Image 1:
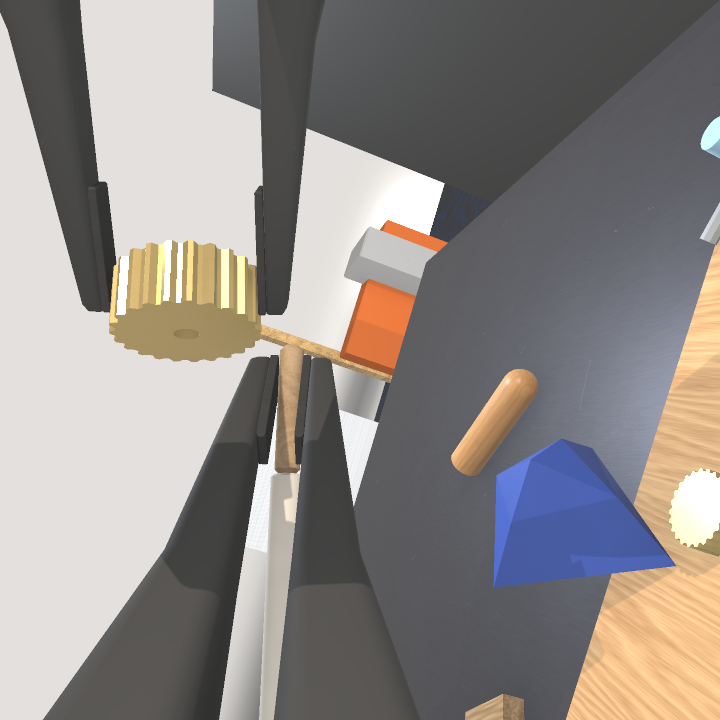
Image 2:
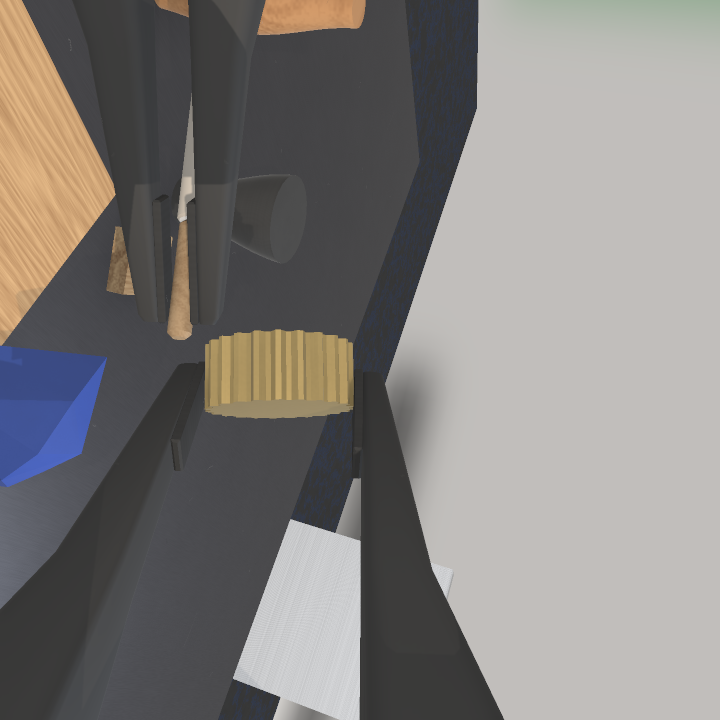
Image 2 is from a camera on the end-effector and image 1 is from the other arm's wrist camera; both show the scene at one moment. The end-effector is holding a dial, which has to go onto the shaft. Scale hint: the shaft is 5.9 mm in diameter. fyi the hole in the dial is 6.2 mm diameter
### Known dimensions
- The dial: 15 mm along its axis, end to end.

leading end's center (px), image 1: (186, 334)
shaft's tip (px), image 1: (292, 346)
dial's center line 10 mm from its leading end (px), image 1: (188, 297)
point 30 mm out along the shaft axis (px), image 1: (296, 238)
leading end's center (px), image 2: (280, 347)
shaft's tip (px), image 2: (178, 338)
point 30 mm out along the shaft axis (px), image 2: (165, 459)
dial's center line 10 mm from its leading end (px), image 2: (280, 387)
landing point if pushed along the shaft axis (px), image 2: (280, 340)
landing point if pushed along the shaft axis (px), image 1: (186, 341)
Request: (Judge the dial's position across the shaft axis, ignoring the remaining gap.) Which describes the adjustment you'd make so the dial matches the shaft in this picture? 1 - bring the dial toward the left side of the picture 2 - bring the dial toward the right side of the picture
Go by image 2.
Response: 1
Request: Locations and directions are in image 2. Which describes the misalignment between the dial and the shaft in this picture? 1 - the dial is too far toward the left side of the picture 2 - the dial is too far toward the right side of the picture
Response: 2
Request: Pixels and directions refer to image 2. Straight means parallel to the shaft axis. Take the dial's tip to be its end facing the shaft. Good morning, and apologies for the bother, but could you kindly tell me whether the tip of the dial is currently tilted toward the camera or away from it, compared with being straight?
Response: Toward
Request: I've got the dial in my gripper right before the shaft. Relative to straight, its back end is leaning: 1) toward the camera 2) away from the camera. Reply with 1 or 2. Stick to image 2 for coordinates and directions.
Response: 2
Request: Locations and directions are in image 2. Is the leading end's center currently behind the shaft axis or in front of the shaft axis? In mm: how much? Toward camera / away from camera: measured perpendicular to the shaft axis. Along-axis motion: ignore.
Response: 6.7 mm in front
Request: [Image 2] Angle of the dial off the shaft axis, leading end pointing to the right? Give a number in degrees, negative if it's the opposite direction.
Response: -5
